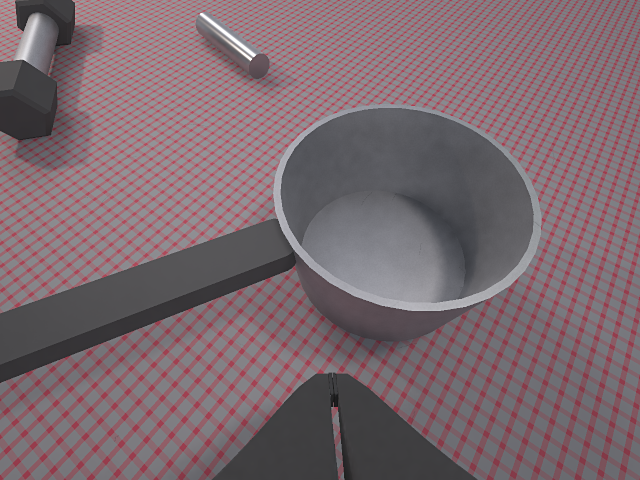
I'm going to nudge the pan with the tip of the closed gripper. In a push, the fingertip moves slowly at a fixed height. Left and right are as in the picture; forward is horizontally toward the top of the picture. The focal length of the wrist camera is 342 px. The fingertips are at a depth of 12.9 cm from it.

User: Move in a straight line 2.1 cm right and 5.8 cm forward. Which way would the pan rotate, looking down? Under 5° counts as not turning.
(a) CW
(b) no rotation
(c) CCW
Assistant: b

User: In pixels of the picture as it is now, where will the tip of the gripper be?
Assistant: [374, 246]

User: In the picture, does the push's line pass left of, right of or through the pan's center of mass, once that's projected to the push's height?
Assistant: Through it

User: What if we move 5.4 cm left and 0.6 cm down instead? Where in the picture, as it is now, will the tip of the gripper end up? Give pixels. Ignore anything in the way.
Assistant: [192, 380]
